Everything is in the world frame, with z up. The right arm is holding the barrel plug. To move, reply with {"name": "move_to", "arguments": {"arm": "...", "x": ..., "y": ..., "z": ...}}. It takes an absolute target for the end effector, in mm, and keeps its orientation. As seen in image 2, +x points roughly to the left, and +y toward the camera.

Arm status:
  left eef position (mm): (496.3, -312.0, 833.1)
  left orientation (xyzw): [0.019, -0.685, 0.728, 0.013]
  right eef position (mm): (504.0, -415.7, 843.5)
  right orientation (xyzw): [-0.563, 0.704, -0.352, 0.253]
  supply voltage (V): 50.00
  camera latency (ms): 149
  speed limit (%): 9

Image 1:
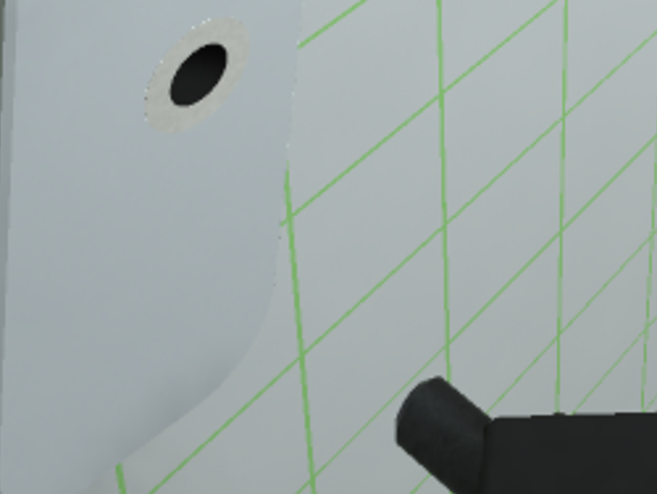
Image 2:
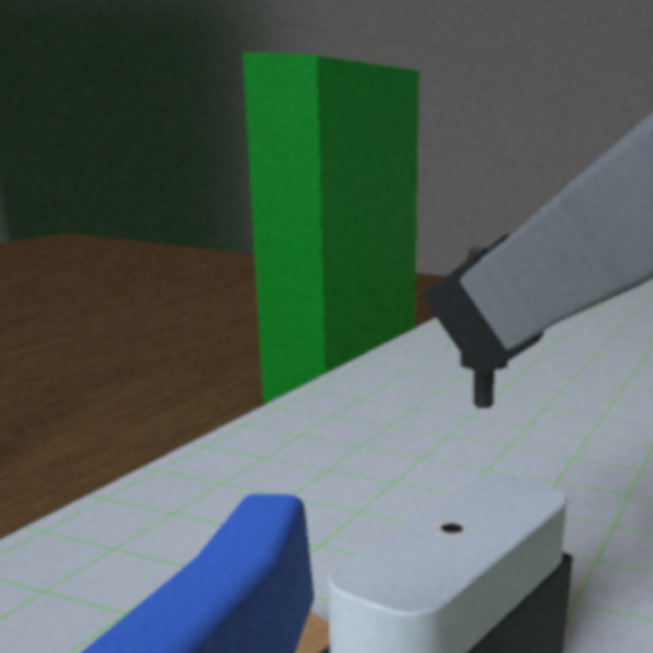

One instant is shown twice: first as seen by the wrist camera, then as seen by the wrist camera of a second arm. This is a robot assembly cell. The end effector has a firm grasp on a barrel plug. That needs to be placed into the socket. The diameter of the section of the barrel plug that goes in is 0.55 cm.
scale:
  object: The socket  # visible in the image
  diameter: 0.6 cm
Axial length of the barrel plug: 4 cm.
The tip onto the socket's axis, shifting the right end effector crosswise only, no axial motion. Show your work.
Now at (504.0, -415.7, 843.5)
Move by (6.5, 11.3, 0.0)
x: 504.0 + 6.5 = 510.5
y: -415.7 + 11.3 = -404.4
z: 843.5 + 0.0 = 843.5
=> {"name": "move_to", "arguments": {"arm": "right", "x": 510.5, "y": -404.4, "z": 843.5}}

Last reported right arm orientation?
[-0.563, 0.704, -0.352, 0.253]
